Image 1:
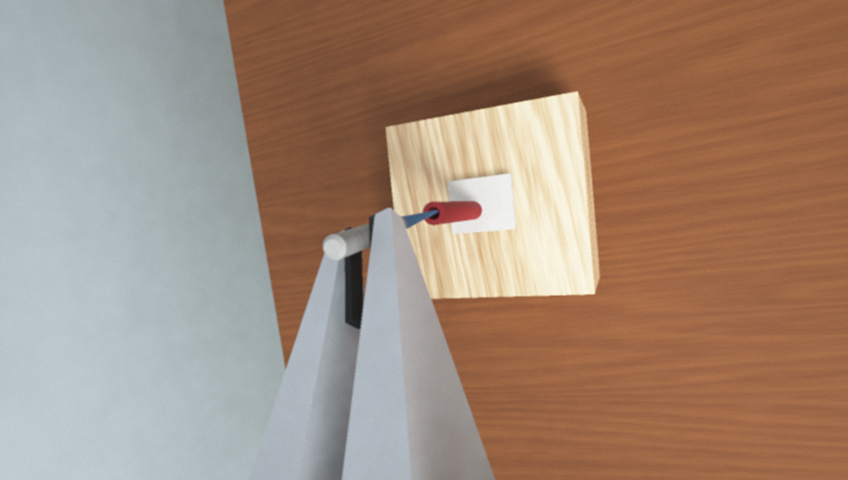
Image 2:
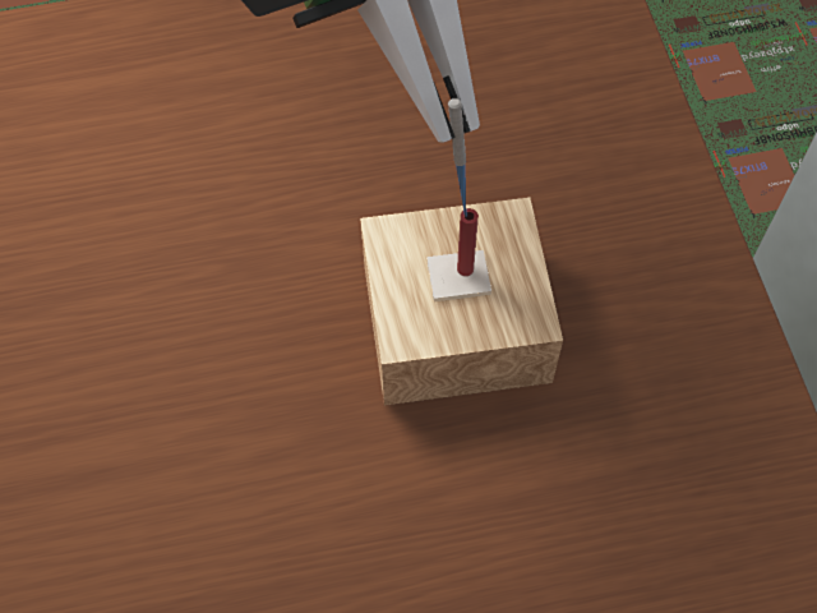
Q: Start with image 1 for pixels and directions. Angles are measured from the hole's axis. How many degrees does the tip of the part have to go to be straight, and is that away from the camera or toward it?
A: 5°, toward the camera
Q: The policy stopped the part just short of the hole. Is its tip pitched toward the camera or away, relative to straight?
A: Its tip is pitched away from the camera.
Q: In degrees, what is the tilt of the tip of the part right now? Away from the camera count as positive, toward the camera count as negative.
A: +5°
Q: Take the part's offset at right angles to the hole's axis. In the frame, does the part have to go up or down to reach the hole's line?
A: It has to go down in the frame.
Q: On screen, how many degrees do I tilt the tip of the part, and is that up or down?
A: 4°, down
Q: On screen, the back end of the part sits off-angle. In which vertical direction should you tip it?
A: Up
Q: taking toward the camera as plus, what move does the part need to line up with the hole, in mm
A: -2.3 mm
